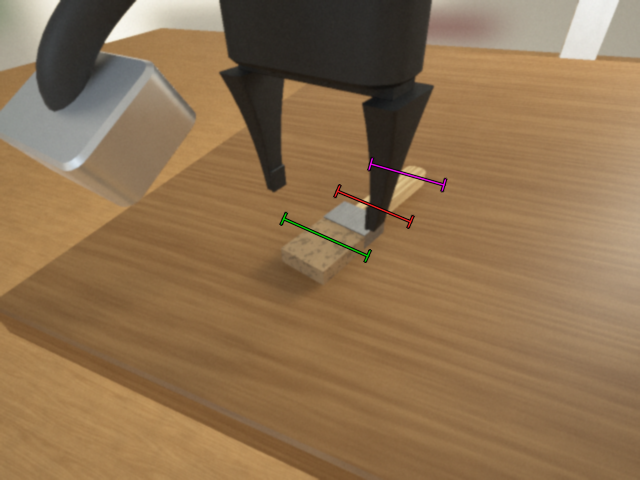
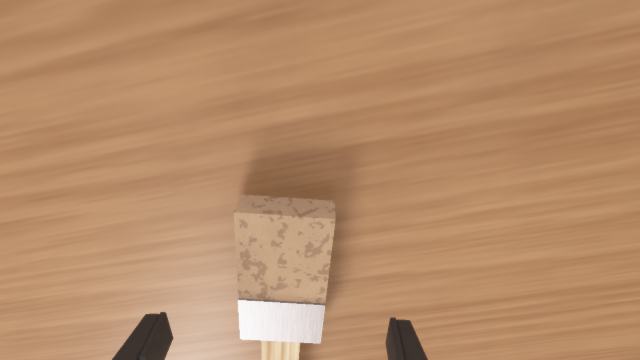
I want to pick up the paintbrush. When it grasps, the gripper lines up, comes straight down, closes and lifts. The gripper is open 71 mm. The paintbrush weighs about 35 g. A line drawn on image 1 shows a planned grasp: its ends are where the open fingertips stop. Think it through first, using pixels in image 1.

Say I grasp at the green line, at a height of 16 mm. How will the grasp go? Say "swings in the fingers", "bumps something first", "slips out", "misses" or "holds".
Open fingertips: (283, 218) and (367, 256)
Way in: clear.
Between the pads: nothing. They close 4 mm short of it.
Answer: misses
